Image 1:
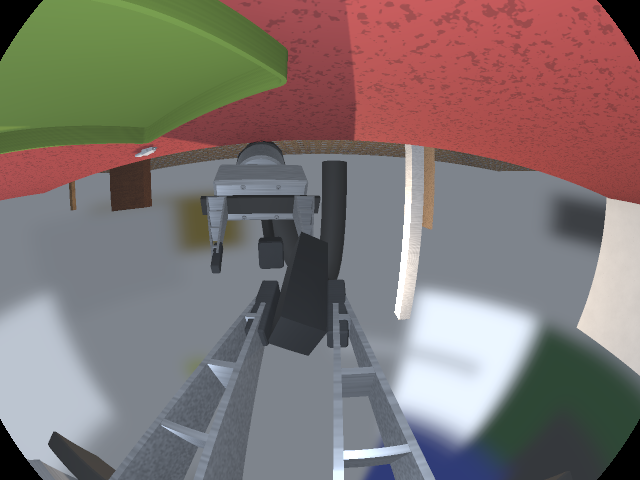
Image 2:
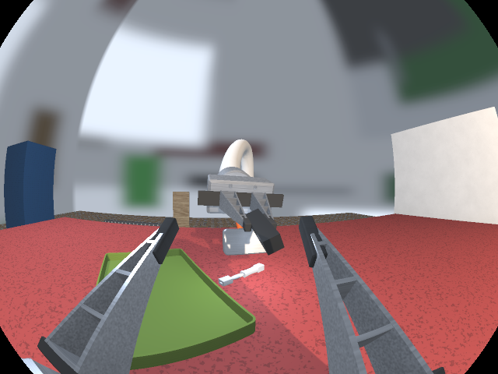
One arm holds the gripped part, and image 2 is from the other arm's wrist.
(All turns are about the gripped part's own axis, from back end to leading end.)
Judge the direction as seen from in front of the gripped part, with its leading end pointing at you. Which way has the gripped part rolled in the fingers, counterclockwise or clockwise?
counterclockwise
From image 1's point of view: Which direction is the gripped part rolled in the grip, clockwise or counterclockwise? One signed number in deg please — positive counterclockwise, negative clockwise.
-27.3
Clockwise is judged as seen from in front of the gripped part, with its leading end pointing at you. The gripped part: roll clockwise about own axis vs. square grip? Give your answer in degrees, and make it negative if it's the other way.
-27.3
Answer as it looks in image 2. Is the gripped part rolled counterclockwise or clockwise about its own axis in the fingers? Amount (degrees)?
27.3 degrees counterclockwise
